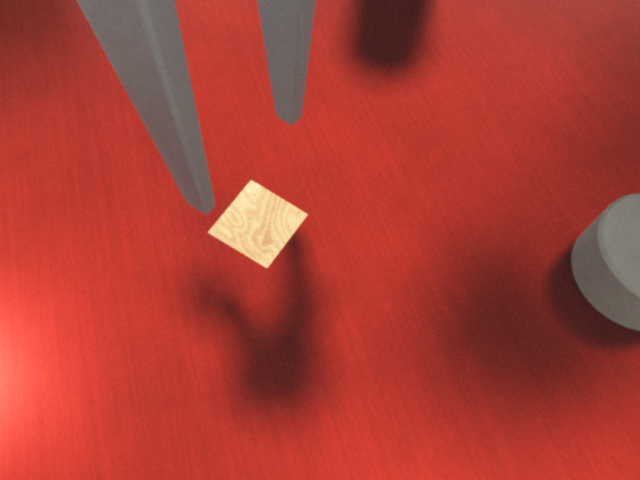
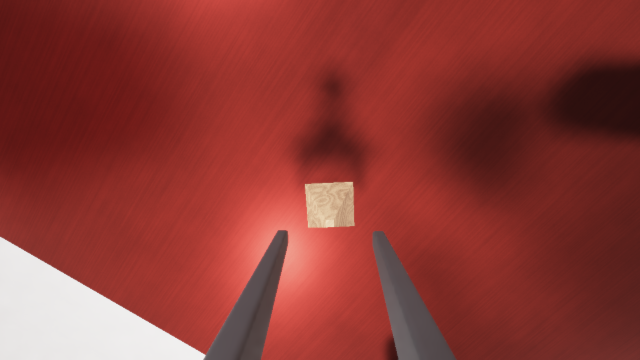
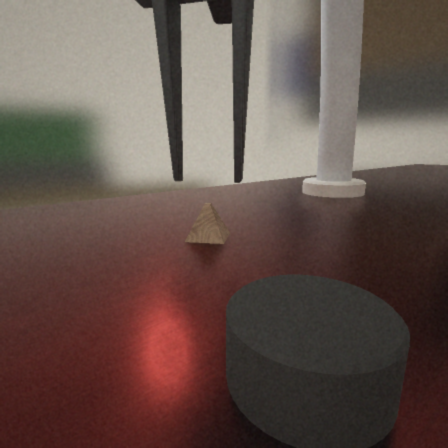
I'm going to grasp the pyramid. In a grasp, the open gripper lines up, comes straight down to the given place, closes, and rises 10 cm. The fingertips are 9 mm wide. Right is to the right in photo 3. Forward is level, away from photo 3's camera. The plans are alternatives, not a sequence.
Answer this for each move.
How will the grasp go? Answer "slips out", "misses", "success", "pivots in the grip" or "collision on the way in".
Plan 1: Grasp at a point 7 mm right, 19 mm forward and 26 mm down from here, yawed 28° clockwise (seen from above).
misses
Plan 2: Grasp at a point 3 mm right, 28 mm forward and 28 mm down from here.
misses
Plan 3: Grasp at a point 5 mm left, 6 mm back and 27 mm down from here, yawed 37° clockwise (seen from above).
slips out
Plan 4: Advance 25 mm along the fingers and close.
success
